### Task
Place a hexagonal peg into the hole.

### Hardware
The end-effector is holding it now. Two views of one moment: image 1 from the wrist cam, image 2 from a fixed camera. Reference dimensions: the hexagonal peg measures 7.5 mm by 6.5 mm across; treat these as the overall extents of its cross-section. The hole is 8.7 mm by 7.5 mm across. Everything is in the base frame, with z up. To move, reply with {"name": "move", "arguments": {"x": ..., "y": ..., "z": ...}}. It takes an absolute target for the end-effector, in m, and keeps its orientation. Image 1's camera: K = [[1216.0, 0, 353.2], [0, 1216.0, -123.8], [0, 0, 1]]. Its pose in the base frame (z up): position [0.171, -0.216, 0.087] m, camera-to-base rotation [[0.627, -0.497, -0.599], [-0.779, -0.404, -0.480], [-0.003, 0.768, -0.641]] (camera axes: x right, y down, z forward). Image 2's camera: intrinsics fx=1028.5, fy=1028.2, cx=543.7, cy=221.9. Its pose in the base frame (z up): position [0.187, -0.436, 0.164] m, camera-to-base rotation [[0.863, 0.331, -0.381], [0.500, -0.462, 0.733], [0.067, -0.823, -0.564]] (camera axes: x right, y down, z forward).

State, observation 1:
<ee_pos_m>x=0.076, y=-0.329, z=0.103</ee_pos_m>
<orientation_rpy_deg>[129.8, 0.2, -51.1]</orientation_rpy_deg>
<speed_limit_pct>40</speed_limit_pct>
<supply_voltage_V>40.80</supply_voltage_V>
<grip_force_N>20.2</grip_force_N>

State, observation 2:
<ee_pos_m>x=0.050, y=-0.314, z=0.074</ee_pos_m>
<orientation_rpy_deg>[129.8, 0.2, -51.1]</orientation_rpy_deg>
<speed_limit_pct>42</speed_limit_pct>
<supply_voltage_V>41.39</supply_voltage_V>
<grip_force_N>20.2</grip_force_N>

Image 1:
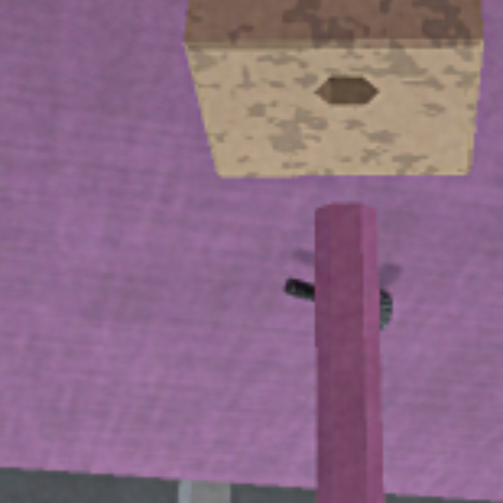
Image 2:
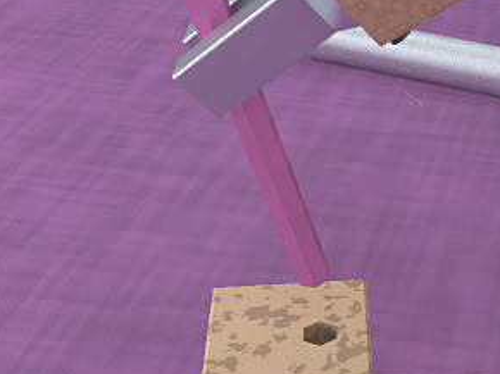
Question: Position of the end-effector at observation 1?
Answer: x=0.076, y=-0.329, z=0.103

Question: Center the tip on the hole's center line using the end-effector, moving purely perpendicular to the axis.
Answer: {"name": "move", "arguments": {"x": 0.050, "y": -0.314, "z": 0.074}}
